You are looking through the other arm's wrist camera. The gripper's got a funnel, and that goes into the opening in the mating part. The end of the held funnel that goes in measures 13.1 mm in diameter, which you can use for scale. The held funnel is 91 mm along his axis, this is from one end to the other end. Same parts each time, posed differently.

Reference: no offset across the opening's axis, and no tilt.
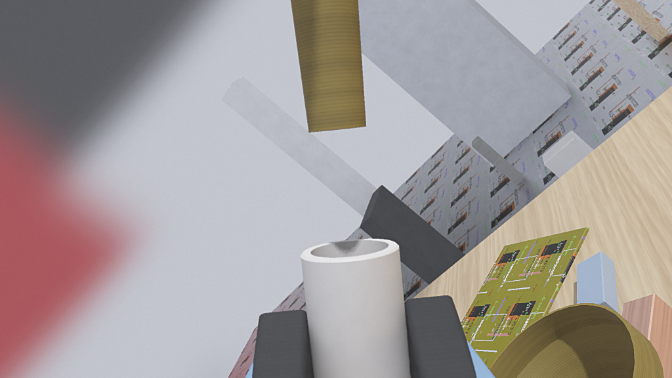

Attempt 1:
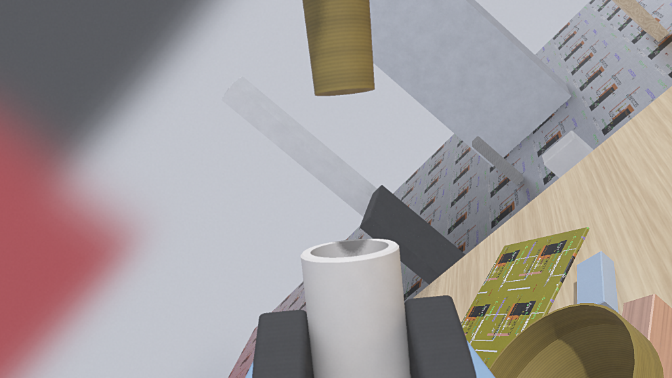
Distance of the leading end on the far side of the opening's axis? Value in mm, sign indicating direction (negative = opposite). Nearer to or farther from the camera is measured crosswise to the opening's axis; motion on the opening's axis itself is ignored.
-3.5
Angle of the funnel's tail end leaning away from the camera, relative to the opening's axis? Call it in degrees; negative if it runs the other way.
1
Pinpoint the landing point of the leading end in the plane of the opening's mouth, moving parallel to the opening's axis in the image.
(360, 251)
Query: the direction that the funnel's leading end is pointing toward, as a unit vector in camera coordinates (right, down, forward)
[0.10, 0.99, 0.08]
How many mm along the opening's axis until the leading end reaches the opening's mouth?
28.2 mm

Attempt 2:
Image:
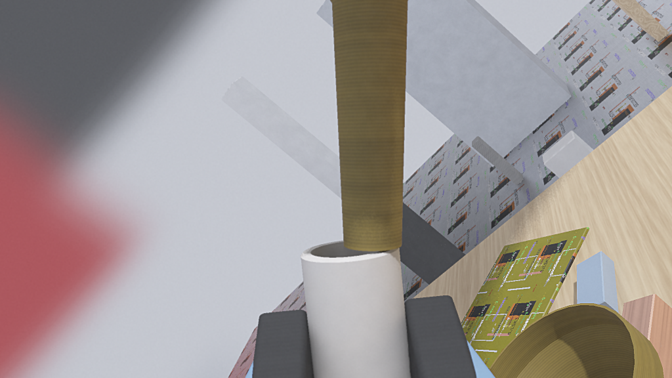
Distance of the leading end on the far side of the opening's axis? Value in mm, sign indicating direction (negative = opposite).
-1.8
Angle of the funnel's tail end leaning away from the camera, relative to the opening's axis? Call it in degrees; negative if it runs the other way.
-1
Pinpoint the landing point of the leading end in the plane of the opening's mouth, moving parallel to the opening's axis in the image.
(372, 248)
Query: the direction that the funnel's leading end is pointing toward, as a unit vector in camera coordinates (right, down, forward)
[0.02, 0.99, 0.11]
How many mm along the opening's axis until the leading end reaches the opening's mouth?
0.6 mm

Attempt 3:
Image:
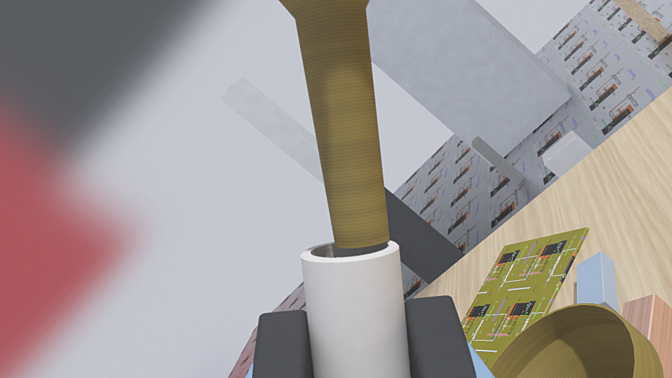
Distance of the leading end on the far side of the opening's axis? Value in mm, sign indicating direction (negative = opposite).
3.5
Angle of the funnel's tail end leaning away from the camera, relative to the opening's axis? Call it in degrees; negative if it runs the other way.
0
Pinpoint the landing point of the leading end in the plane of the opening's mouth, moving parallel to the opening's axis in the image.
(362, 243)
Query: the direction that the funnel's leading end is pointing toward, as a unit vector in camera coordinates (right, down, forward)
[0.14, 0.99, 0.10]
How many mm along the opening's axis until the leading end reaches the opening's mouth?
0.4 mm

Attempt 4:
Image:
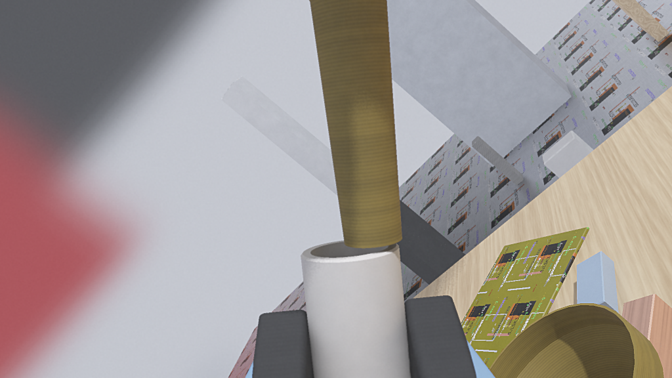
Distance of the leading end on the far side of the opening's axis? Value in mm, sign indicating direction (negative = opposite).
-1.7
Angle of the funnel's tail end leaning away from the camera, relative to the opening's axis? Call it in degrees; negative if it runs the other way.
-3
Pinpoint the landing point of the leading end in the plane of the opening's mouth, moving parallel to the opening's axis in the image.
(373, 248)
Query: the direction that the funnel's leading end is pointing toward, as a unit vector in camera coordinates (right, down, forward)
[0.11, 0.98, 0.14]
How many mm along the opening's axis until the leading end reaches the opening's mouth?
1.4 mm

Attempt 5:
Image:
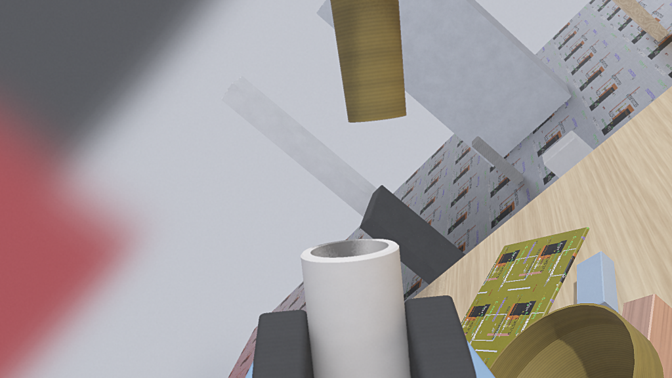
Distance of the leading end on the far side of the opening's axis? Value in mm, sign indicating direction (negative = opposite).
-0.2
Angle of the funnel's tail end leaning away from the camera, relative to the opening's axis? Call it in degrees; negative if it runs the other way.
-5
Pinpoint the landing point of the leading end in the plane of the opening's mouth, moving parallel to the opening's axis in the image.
(389, 245)
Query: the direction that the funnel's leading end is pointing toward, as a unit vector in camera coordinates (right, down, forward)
[0.12, 0.98, 0.18]
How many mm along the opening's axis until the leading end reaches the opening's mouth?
23.2 mm
